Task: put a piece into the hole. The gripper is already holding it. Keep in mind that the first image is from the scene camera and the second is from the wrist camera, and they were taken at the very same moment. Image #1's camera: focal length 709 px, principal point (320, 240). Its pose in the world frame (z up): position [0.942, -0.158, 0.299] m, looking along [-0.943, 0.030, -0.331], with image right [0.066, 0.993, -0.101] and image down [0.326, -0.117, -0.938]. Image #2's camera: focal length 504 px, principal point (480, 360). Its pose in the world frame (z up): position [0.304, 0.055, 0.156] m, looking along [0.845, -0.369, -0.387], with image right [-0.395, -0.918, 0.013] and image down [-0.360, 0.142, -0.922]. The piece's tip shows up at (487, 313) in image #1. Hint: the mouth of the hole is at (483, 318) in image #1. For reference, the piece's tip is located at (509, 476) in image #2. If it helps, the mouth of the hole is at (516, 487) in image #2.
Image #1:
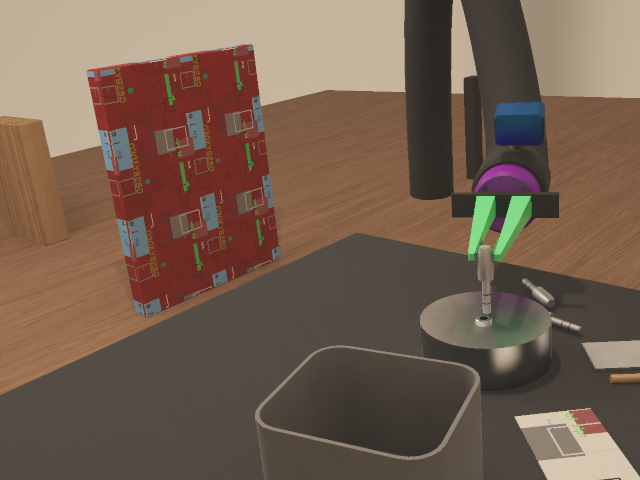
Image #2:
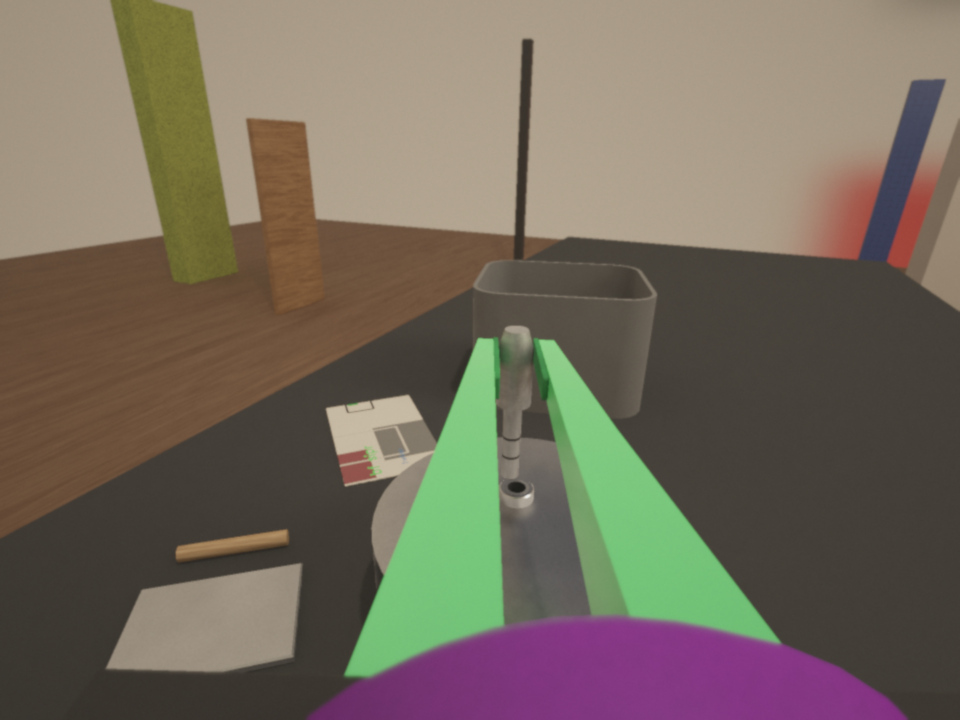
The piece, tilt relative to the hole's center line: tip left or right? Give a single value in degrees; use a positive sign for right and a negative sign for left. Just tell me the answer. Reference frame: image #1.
1
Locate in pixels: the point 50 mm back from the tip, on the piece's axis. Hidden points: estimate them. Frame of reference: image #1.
(484, 254)
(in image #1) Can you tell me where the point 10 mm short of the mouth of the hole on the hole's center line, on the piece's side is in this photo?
(483, 306)
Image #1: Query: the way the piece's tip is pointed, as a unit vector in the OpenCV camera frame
[0.11, 0.93, 0.34]
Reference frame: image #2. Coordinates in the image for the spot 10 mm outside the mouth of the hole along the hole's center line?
(517, 464)
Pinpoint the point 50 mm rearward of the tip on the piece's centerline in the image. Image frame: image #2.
(515, 348)
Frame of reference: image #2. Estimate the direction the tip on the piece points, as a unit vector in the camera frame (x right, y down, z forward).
[-0.02, 0.93, 0.37]
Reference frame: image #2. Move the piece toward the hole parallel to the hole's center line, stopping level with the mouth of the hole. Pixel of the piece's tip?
(509, 486)
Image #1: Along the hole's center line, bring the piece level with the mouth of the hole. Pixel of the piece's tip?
(487, 318)
